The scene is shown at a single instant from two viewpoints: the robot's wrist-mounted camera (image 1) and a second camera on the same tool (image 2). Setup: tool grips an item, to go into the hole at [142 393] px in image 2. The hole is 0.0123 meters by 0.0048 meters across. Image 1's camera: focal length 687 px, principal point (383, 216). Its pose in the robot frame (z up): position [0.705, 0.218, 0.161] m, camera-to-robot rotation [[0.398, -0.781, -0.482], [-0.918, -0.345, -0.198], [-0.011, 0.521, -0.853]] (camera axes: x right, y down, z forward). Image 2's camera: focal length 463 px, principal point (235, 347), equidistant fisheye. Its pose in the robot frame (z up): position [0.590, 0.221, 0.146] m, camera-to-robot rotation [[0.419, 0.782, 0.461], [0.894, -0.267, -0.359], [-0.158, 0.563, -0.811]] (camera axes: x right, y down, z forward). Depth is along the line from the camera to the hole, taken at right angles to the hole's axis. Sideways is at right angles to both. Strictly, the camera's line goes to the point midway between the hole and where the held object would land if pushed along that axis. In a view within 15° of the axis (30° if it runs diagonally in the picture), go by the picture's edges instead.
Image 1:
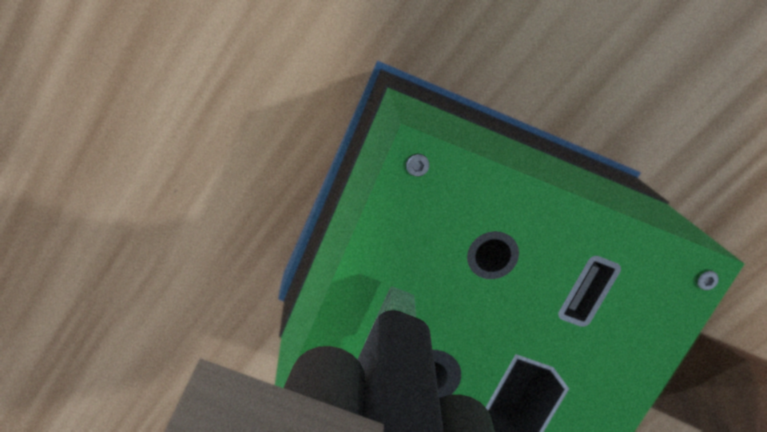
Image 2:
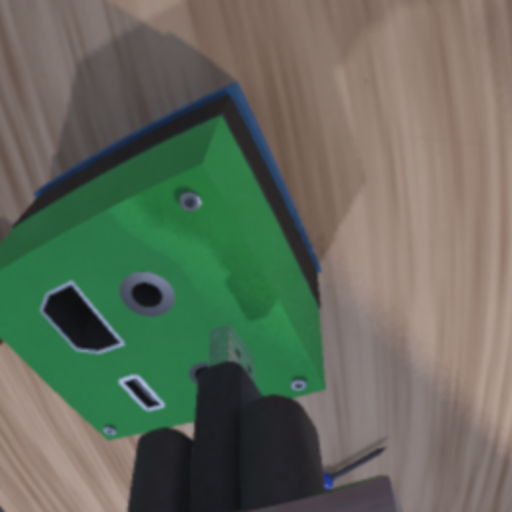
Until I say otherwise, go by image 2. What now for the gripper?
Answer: Tilt the item's rear end 4 degrees left and 2 degrees away from the camera, pivoting on its tip. Move the item 18.7 mm left and 34.0 mm away from the camera. Then slide it straight in.
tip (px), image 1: (389, 318)
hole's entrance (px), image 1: (589, 291)
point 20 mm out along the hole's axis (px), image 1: (631, 348)
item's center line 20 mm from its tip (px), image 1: (390, 382)
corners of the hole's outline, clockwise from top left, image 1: (594, 260), (616, 268), (584, 322), (563, 314)
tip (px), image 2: (233, 345)
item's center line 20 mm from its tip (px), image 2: (233, 422)
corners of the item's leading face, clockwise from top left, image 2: (210, 329), (230, 321), (255, 360), (236, 366)
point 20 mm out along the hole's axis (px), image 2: (126, 455)
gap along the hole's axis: 8.9 mm
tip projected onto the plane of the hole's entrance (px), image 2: (236, 317)
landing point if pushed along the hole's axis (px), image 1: (385, 294)
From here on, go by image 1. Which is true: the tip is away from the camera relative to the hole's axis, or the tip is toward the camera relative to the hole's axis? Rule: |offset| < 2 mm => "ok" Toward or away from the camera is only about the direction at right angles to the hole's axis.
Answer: toward
